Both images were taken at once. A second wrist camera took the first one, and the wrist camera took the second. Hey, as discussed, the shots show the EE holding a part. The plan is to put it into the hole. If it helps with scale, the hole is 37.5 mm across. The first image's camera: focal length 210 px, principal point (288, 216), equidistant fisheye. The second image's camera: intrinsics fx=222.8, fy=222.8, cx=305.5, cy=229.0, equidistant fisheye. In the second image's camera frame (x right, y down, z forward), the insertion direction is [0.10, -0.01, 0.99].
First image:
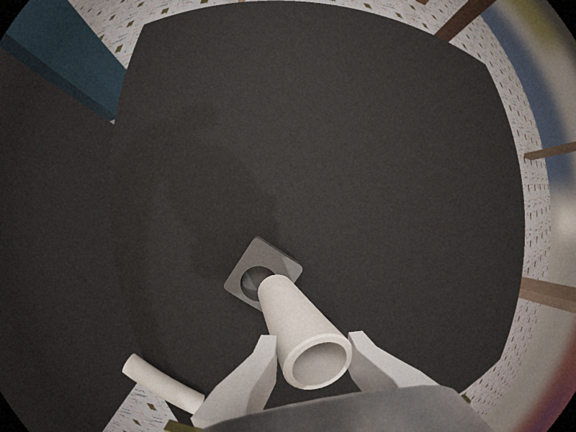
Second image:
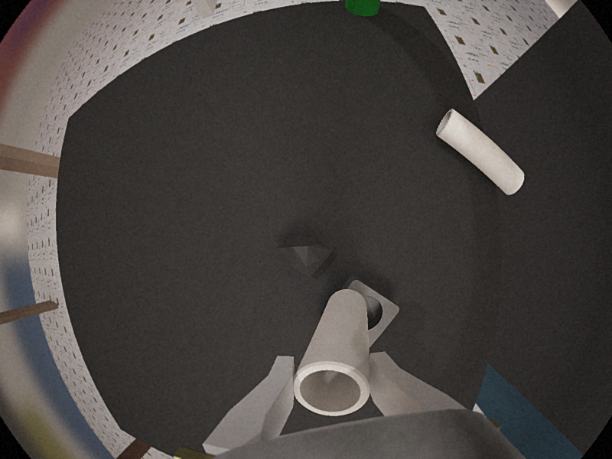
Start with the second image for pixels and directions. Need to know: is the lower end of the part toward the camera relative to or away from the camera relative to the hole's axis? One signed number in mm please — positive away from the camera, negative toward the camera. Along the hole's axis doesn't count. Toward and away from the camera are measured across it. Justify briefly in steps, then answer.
The second image: tip at (346, 307), hole at (363, 313)
The first image: tip at (276, 292), hole at (259, 284)
Let g be the gap along the axis, d the offset away from the second image's camera, and s the offset to the right in the second image
s ≈ -13.8 mm
In the second image it looks -11.0 mm out along the axis: 0.4 g + 0.91 d + 0.07 s = -11.0
In the first image it looks 6.5 mm out along the axis: 0.31 g - 0.86 d + 0.4 s = 6.5
Solving: g = 3.7 mm, d = -12.6 mm
=> -12.6
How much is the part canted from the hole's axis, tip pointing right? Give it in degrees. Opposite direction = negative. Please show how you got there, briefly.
Tip at (346, 307)
50 mm back along its center line: (342, 332)
If it were straight, that would be at (351, 331)
The difference has a component of 8.8 px left
At about 1.39 px/mm, that's 8.8 / 1.39 = 6.3 mm
Its back end leans asin(6.3 / 50) = 7° that way, so its tip points right
=> +7
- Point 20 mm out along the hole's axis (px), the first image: (258, 291)
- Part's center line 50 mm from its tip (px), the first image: (288, 313)
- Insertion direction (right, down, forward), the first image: [-0.10, 0.01, 0.99]
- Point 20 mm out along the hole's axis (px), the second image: (366, 322)
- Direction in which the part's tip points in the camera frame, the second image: [0.23, -0.02, 0.97]
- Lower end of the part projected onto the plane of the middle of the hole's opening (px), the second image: (346, 306)
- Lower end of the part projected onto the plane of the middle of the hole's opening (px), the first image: (276, 291)
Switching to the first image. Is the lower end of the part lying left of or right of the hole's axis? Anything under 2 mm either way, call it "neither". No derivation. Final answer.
Right
